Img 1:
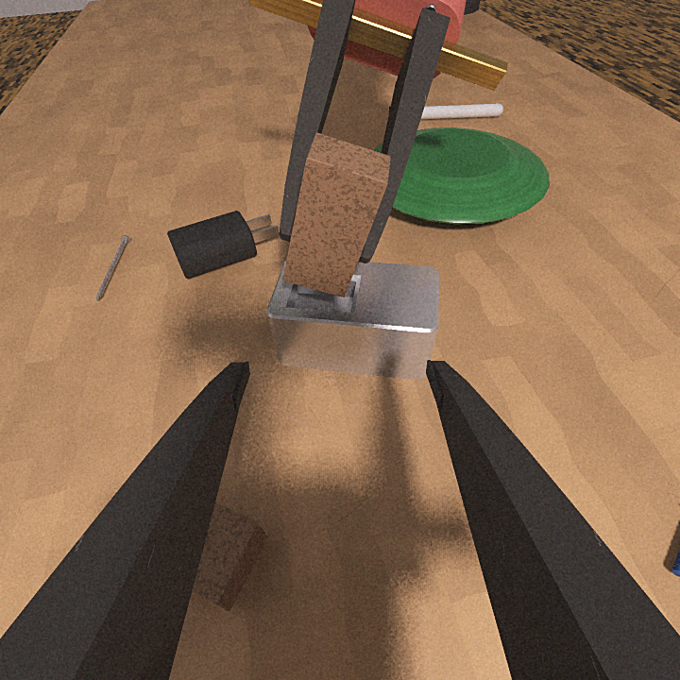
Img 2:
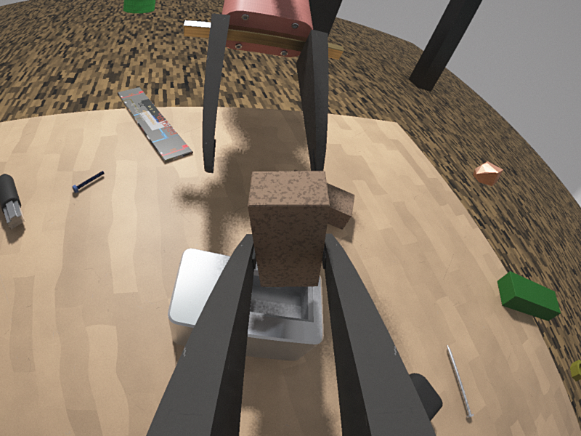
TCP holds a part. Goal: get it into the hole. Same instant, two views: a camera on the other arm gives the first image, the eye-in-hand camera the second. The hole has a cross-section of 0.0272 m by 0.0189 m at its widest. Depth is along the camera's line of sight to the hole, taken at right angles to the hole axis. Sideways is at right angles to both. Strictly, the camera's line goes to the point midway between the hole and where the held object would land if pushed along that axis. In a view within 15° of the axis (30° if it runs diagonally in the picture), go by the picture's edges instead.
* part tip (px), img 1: x=317, y=275
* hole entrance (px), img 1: x=321, y=290
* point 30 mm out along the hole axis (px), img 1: x=315, y=230
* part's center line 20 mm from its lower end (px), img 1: x=328, y=235
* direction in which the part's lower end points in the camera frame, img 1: [-0.24, 0.58, 0.77]
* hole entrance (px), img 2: x=281, y=295
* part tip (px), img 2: x=289, y=271
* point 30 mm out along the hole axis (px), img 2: x=302, y=262
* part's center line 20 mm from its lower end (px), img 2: x=289, y=244
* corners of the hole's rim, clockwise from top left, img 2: x=254, y=273, x=309, y=282, x=309, y=318, x=250, y=310
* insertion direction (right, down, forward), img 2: [-0.29, 0.62, 0.73]
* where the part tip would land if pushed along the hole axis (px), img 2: x=281, y=284
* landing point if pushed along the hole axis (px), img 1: x=319, y=300
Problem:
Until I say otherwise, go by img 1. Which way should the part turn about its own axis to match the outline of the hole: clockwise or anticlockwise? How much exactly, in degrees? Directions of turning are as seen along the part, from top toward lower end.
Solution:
1° clockwise
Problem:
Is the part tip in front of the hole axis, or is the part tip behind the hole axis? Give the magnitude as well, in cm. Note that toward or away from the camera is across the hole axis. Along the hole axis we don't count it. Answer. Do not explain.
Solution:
0.6 cm in front
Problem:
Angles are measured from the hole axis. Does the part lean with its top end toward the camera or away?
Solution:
toward
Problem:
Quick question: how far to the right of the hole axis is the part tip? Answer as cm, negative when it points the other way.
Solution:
-0.1
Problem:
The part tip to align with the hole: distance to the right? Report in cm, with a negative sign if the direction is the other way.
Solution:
+0.1
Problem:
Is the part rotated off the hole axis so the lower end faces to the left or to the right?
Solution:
left
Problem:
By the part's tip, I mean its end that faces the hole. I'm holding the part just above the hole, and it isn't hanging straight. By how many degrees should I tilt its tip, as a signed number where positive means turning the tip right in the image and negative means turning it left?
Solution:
16°
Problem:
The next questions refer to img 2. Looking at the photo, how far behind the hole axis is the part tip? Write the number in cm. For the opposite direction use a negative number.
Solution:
+0.5
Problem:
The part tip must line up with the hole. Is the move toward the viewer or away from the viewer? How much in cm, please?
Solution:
0.5 cm toward
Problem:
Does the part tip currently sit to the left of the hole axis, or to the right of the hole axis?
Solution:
left
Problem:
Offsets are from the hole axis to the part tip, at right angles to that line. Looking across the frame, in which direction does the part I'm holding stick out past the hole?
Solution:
To the left.
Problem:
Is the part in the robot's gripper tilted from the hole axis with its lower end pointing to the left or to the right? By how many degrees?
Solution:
15° right
